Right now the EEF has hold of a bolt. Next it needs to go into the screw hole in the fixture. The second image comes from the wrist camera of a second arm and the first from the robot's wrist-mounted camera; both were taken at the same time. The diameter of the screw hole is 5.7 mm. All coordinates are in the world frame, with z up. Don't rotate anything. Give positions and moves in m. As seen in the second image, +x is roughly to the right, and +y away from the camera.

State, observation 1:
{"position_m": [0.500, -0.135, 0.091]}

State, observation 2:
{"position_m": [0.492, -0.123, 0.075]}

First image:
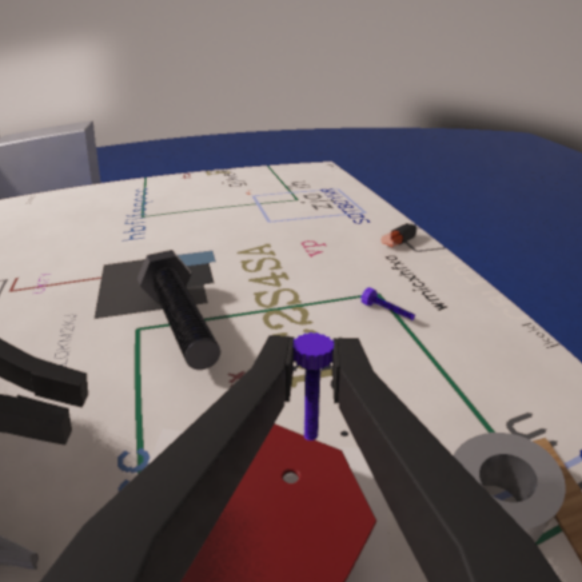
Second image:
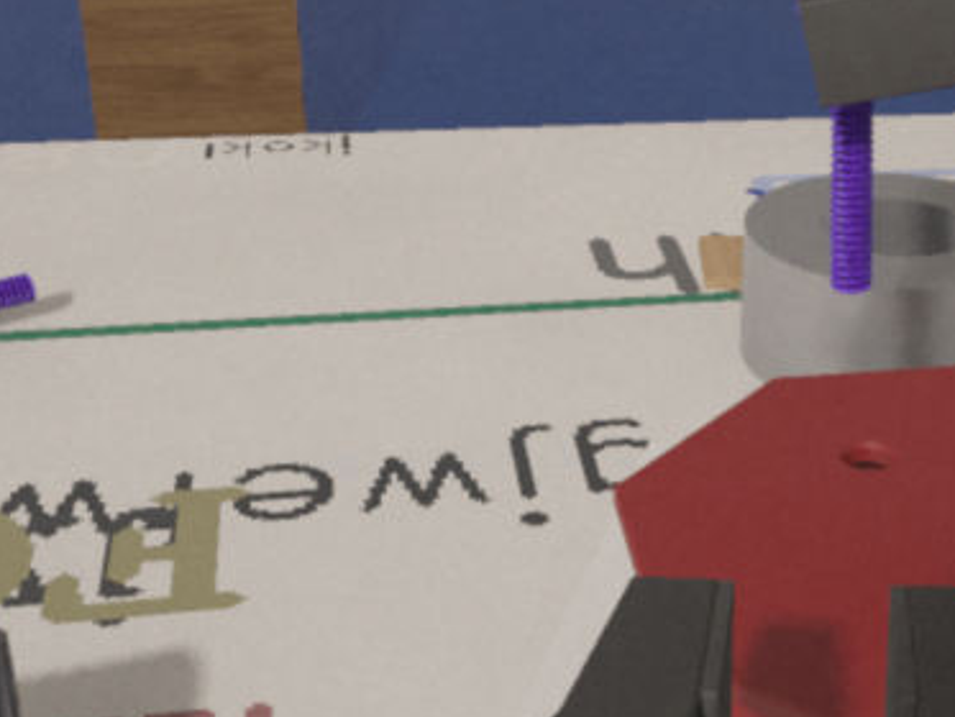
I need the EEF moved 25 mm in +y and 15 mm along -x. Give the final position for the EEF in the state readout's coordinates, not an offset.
[0.477, -0.098, 0.075]
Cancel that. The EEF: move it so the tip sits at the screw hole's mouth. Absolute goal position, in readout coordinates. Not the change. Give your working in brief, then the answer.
Now at [0.492, -0.123, 0.075]
Move by [0.003, -0.007, -0.018]
x: 0.492 + 0.003 = 0.495
y: -0.123 - 0.007 = -0.130
z: 0.075 - 0.018 = 0.057
=> [0.495, -0.130, 0.057]
